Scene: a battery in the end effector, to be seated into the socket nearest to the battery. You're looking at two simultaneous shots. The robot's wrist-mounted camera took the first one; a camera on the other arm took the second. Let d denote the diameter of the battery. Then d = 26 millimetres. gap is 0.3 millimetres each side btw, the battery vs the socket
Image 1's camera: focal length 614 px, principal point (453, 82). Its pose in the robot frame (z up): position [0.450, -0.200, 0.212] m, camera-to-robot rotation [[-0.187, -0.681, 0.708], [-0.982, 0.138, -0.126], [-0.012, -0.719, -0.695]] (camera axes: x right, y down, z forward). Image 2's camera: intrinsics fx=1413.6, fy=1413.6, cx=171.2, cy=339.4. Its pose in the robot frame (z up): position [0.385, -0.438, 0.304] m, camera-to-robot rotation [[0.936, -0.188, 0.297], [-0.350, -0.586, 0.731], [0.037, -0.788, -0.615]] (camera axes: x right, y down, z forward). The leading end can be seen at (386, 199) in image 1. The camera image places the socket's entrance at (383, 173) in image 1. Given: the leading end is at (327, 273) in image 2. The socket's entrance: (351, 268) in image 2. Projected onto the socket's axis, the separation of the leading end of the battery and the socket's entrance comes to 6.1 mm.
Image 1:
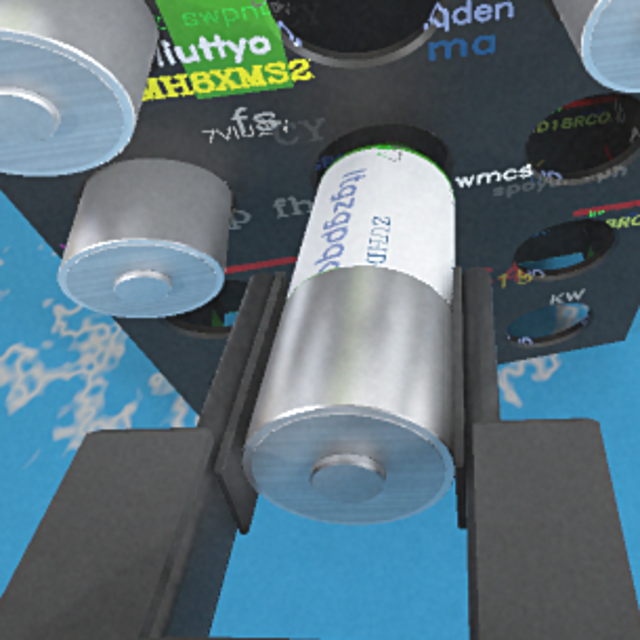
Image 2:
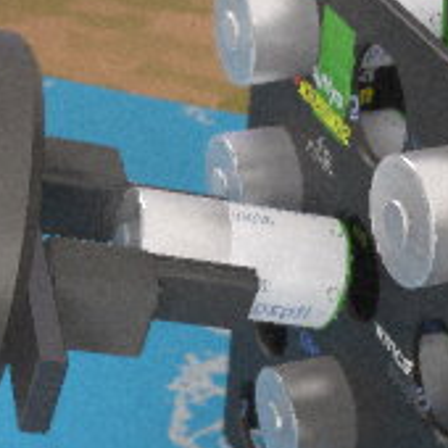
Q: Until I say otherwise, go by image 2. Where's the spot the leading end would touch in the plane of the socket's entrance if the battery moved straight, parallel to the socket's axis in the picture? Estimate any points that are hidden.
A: (351, 269)

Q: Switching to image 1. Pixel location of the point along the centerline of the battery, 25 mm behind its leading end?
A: (372, 305)

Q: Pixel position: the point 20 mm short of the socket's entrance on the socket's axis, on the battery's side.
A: (394, 263)

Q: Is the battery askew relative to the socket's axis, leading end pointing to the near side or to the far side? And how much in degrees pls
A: Far side, 14°

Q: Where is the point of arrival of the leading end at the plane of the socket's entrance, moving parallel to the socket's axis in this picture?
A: (383, 174)

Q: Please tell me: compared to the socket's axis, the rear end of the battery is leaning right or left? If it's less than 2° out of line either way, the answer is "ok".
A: Left

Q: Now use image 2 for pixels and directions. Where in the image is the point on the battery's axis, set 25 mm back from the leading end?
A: (228, 259)

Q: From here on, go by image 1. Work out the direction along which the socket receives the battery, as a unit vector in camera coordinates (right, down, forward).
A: [-0.18, -0.68, 0.71]

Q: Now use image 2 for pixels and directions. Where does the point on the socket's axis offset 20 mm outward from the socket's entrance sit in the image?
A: (273, 282)
